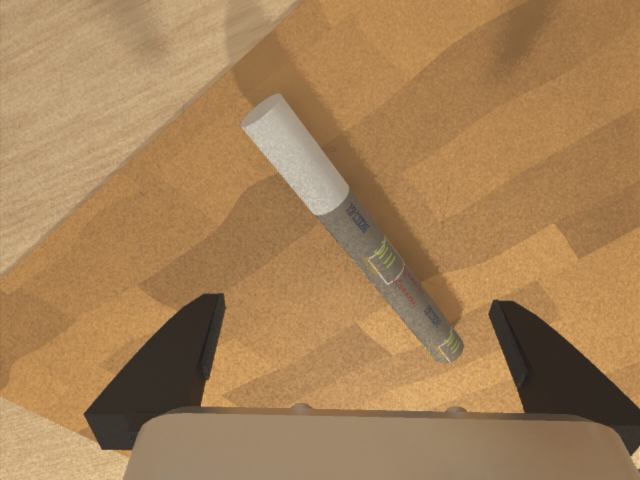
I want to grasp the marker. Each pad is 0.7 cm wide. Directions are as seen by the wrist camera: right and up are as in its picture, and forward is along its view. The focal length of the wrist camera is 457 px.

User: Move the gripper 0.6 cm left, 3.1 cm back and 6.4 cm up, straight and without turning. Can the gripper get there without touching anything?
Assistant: Yes.

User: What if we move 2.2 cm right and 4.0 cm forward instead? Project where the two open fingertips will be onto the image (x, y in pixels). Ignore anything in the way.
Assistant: (295, 287) and (506, 292)

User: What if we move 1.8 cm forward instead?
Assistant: (235, 293) and (472, 299)

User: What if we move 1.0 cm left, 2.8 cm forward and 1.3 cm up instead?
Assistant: (213, 259) and (438, 265)

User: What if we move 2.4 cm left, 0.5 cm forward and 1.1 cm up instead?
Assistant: (158, 266) and (416, 272)

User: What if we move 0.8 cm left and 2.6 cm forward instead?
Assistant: (217, 291) and (444, 296)

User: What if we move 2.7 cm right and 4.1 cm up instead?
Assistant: (303, 178) and (568, 184)

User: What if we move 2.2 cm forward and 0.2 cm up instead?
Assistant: (237, 287) and (468, 293)
